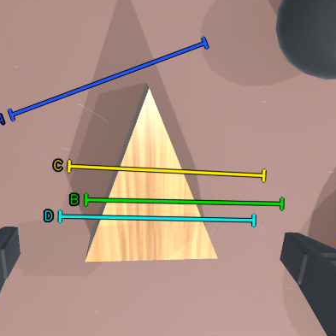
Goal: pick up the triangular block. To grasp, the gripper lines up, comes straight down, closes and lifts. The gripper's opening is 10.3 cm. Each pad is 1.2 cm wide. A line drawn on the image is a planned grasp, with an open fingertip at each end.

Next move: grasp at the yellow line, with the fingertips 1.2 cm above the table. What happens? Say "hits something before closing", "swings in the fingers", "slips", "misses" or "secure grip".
secure grip
